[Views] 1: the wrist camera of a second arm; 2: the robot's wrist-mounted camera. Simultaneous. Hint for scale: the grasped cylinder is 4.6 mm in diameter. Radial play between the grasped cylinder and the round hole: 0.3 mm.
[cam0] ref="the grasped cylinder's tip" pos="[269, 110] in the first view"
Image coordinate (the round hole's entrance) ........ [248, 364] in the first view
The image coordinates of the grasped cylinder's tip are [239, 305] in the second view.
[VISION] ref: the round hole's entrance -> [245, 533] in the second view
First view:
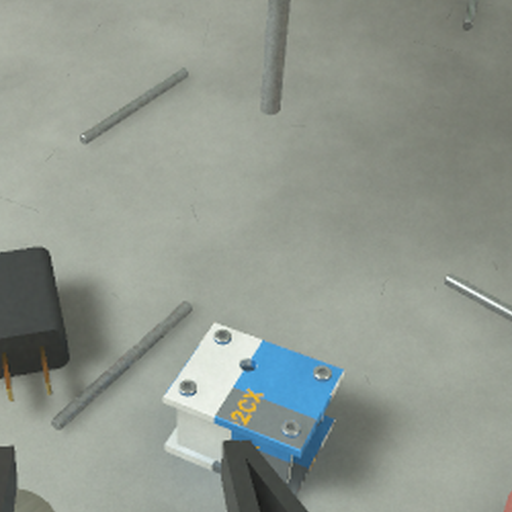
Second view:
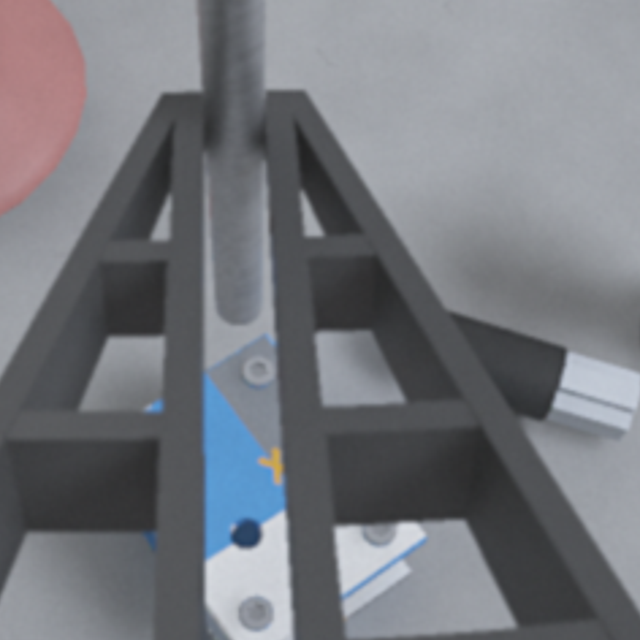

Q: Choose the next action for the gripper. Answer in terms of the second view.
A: It's lined up and straight, so push it straight in.
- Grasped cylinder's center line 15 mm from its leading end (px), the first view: [275, 47]
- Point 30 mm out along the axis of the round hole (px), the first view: [254, 292]
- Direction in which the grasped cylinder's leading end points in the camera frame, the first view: [0.03, 0.62, 0.79]
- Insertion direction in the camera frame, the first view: [0.03, 0.62, 0.79]
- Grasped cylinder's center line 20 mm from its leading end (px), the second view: [236, 205]
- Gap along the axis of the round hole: 86.9 mm
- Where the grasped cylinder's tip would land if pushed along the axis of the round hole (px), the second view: [246, 532]
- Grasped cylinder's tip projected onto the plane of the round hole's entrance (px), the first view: [248, 365]
